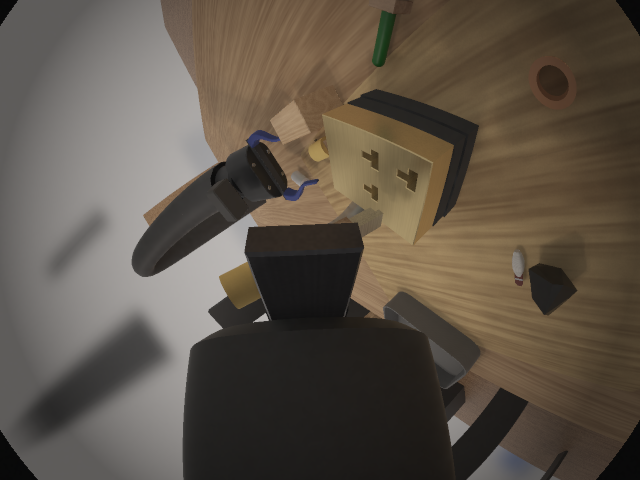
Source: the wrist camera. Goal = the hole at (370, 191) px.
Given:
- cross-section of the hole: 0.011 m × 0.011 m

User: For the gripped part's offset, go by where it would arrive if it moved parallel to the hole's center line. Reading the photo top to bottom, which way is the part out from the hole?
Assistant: Toward the bottom

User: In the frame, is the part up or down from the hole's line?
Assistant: It's down from the line in the frame.

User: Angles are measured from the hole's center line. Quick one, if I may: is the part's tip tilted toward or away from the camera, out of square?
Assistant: Away

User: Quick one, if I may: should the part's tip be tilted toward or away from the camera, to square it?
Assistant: Toward

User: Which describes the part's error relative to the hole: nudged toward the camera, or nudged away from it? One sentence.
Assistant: It's nudged toward the camera.

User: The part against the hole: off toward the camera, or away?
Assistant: toward the camera

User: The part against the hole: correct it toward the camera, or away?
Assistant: away

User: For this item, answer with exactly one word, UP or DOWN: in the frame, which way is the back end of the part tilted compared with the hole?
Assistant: UP

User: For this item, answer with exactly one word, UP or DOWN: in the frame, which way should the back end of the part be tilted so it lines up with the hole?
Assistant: DOWN

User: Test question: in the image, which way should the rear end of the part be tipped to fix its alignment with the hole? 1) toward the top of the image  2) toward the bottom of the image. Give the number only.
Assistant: 2
